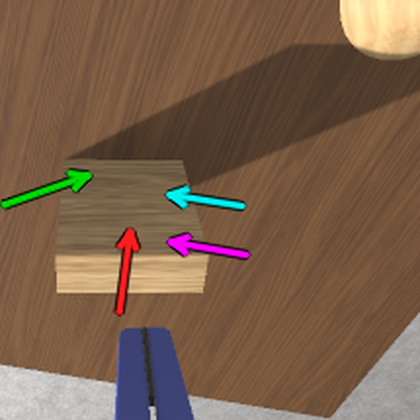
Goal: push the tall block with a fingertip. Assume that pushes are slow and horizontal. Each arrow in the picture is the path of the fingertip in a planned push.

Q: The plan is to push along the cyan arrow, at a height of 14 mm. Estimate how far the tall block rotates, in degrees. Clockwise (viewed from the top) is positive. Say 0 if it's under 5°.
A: 0
